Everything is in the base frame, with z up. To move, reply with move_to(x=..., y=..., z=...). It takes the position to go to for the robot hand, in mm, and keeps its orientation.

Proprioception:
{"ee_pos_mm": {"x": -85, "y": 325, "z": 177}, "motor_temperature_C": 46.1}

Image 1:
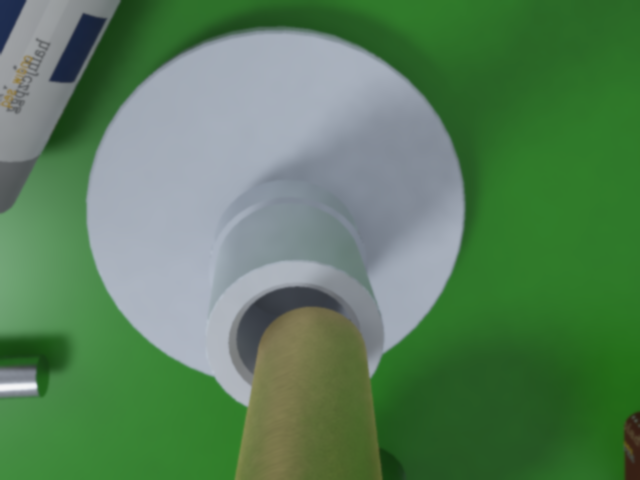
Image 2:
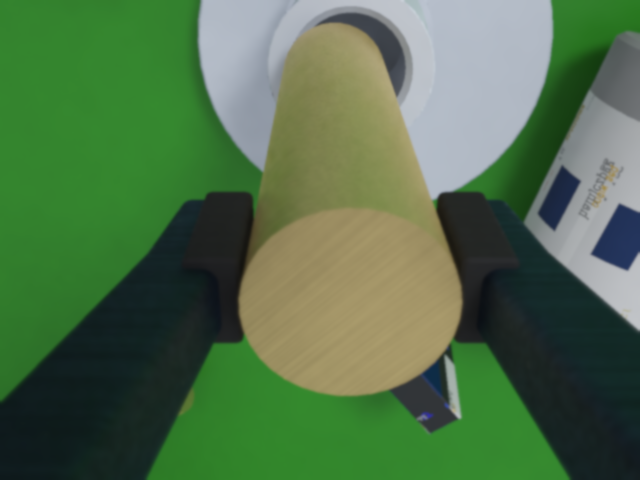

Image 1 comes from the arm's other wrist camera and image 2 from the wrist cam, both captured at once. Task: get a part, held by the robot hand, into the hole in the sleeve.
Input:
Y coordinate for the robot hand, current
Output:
325 mm

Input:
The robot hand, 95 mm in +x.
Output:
move_to(x=10, y=325, z=177)

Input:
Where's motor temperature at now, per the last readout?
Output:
46.1 C
